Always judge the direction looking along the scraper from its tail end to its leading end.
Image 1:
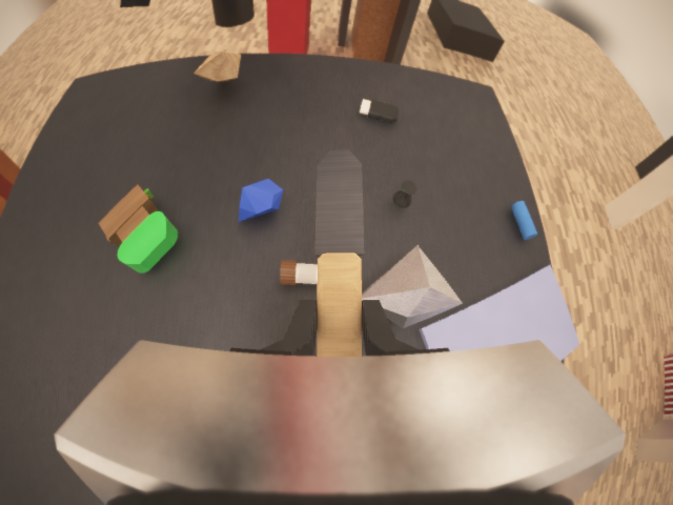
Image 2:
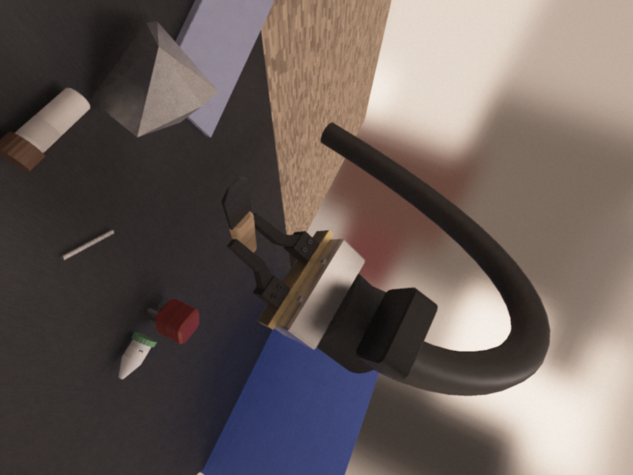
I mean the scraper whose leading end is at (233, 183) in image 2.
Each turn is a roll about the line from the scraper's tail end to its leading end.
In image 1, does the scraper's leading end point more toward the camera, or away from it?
Away
